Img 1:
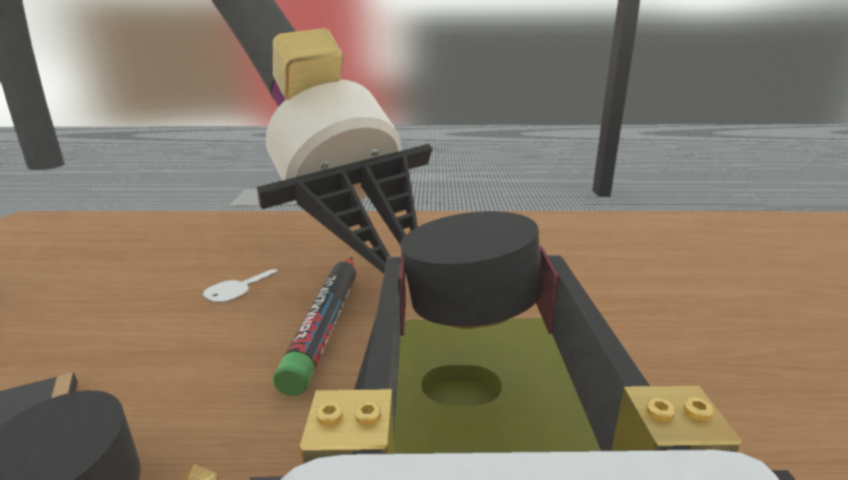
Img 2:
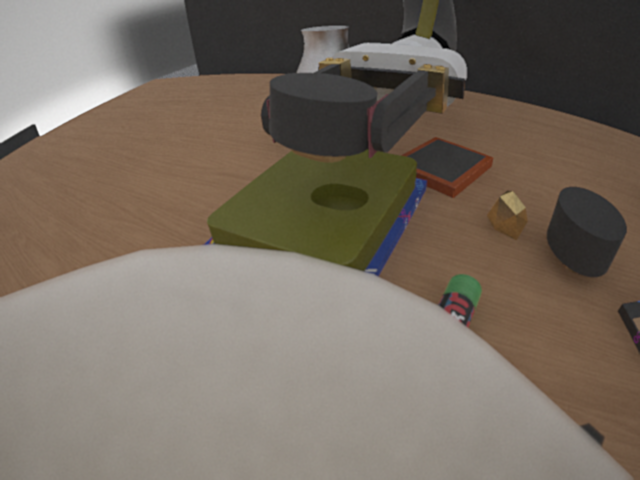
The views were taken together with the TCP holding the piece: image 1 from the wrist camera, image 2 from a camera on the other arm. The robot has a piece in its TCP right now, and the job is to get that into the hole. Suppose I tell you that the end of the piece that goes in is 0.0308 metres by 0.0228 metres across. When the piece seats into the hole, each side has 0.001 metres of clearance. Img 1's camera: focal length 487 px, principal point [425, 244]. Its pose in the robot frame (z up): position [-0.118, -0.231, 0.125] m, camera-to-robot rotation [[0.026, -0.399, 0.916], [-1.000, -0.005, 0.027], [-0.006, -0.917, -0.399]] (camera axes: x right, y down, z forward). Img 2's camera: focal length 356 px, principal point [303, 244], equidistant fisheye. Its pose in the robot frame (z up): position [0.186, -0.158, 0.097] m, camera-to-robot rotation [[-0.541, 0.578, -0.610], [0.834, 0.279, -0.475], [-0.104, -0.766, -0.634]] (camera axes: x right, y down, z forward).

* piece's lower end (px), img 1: [478, 311]
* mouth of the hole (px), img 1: [461, 384]
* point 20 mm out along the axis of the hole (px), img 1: [462, 343]
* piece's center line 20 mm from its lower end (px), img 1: [472, 267]
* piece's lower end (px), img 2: [318, 149]
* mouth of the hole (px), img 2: [339, 196]
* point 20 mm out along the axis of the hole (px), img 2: [337, 163]
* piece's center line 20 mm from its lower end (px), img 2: [321, 112]
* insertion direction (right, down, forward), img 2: [0.10, 0.77, 0.63]
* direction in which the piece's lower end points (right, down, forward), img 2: [-0.04, 0.74, 0.67]
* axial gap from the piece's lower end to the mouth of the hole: 30.1 mm
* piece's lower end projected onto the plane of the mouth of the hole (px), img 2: [322, 200]
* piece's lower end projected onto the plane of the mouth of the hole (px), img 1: [475, 372]

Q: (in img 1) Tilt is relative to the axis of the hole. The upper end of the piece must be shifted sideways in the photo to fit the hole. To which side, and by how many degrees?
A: Right, 8.3°

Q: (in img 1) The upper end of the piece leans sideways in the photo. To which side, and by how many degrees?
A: Left, 8.3°

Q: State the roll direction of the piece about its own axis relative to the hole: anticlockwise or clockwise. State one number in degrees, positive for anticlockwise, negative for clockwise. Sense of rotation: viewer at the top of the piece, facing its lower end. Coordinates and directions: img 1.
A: 0.0

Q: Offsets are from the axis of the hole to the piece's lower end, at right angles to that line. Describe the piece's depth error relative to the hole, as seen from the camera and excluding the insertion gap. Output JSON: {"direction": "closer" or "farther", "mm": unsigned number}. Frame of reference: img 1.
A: {"direction": "farther", "mm": 7.7}

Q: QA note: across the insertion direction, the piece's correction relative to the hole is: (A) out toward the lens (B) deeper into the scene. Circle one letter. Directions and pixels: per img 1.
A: A

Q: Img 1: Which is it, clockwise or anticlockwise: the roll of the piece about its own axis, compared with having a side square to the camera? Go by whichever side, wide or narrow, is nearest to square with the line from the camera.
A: anticlockwise

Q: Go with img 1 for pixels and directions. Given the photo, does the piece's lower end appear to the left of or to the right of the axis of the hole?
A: right

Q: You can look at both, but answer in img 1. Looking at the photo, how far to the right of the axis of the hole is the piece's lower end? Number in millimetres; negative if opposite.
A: 5.6

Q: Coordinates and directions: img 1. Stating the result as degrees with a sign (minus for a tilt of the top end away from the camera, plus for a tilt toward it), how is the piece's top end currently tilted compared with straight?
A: +2.9°

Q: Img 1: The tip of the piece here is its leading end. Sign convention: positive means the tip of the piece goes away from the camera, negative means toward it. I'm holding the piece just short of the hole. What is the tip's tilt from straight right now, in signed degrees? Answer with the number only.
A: 2.9

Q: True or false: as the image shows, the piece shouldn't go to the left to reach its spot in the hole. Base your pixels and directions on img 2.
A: True

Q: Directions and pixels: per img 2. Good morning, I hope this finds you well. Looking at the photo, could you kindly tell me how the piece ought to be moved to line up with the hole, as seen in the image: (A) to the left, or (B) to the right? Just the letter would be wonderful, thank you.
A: B
